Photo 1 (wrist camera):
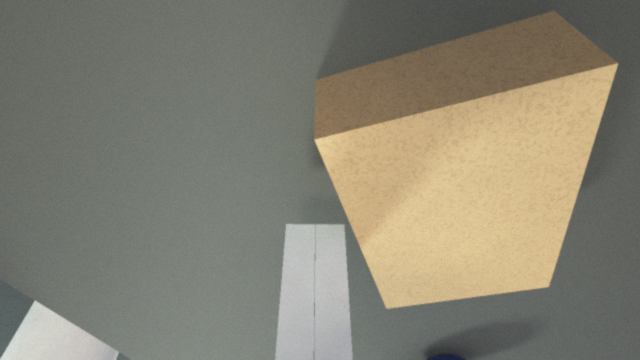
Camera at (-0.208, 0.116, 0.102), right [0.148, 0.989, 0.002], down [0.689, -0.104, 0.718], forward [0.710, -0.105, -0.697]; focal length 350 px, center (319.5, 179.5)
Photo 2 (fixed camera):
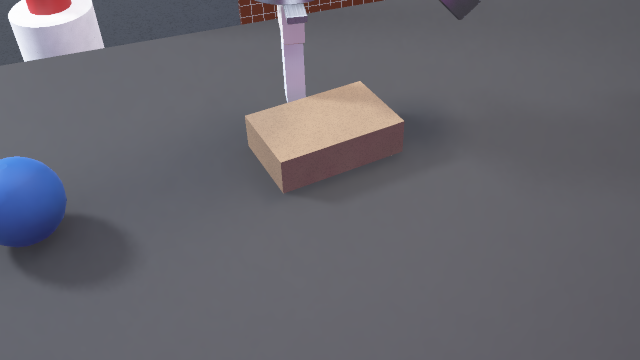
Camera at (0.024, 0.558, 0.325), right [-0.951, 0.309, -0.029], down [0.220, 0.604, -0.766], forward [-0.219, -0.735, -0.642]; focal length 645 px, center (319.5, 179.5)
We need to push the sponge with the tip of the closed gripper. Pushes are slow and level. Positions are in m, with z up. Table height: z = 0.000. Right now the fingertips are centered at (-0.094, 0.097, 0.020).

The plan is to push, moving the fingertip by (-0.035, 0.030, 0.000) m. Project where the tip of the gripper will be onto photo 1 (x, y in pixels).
(389, 163)

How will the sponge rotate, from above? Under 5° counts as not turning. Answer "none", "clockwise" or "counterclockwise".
clockwise

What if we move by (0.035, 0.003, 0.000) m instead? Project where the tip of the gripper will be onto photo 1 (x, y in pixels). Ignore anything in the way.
(332, 277)

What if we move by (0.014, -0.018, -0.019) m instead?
(282, 223)

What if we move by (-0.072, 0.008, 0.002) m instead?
(302, 68)
